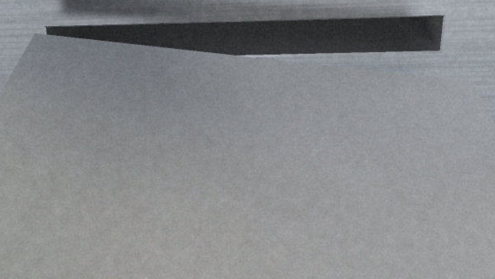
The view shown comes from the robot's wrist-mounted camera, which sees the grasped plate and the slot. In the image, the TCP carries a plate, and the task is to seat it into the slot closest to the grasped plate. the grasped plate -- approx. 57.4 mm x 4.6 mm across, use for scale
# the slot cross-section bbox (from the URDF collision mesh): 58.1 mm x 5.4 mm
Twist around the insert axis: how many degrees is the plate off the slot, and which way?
6.9°, clockwise
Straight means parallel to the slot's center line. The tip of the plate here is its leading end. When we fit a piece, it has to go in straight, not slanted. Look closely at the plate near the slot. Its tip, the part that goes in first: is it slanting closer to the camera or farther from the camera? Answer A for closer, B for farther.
A
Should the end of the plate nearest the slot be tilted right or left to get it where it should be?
left
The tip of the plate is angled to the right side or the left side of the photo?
It is angled to the right side.
